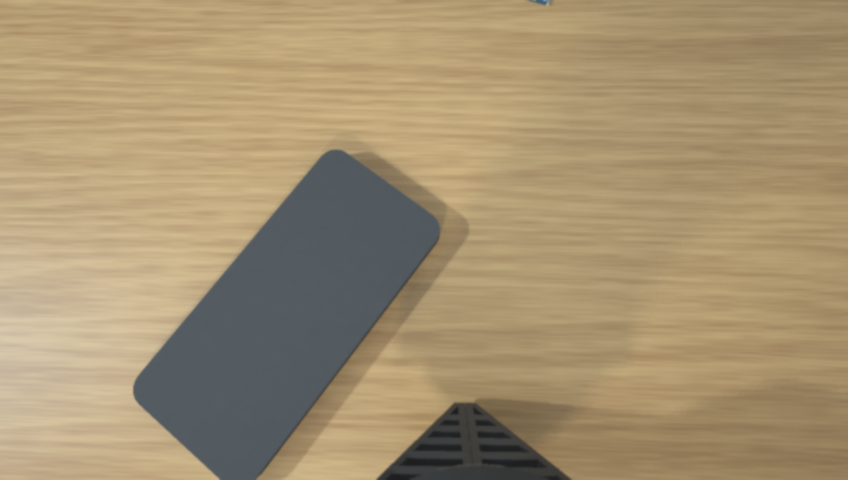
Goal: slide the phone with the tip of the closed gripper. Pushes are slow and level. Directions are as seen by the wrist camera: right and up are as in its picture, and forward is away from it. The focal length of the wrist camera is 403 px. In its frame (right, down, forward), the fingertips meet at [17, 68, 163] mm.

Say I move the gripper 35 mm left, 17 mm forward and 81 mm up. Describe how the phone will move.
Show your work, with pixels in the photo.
The push goes from [464, 409] to [381, 211].
In the photo, it goes mostly up.
The center of mass is at [293, 306].
The push's line passes right of the center of mass.
Pushing up, right of the center of mass, turns it counterclockwise.
Answer: It slides, and turns counterclockwise by about 20° (seen from above).
